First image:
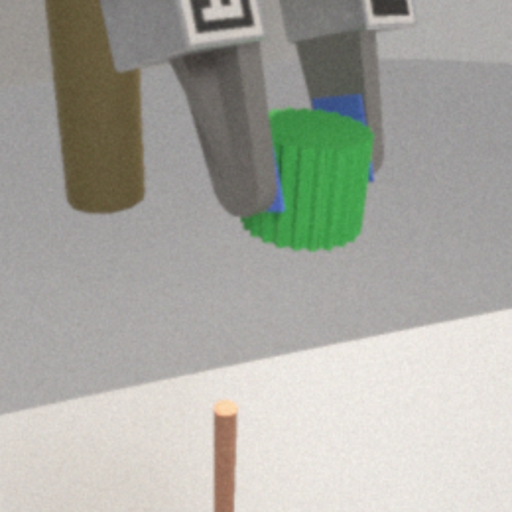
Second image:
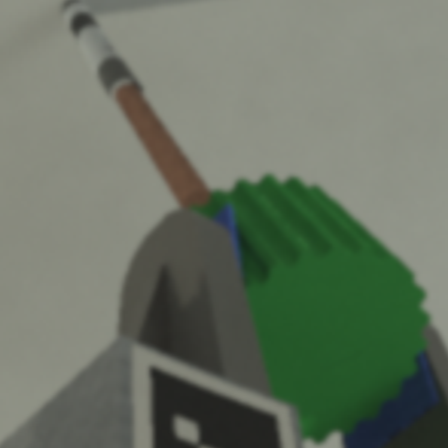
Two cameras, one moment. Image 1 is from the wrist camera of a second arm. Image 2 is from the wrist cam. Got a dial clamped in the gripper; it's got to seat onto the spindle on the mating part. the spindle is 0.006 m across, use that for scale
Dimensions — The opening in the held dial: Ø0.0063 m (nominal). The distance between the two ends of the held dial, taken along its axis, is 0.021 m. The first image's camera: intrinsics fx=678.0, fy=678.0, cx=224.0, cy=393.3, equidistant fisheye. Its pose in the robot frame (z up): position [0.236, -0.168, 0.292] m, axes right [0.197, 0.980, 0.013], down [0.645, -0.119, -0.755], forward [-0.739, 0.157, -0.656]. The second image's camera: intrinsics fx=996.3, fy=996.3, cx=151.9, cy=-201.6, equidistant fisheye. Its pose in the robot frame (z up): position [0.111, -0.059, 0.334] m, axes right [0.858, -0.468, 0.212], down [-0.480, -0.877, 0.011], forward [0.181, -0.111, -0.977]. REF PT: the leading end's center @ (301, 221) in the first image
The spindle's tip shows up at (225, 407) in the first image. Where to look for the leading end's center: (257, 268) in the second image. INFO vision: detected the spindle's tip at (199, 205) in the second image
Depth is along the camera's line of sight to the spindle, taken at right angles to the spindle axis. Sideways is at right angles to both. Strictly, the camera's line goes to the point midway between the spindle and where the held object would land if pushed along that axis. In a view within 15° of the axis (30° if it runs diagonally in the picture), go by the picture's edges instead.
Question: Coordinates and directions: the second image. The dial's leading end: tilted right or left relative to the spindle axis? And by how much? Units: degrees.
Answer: left, 1°

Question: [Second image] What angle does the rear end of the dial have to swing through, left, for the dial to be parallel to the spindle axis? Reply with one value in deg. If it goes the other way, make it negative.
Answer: 1

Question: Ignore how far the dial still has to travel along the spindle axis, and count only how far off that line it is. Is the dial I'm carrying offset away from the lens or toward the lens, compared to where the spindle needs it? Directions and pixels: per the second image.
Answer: It's offset toward the lens.
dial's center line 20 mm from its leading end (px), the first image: (308, 131)
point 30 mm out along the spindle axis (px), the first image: (227, 306)
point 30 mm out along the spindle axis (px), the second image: (252, 284)
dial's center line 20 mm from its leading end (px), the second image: (318, 348)
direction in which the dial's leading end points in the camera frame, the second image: [-0.22, 0.00, 0.97]
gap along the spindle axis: 50 mm
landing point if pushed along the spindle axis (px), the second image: (164, 135)
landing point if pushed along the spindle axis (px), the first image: (285, 403)
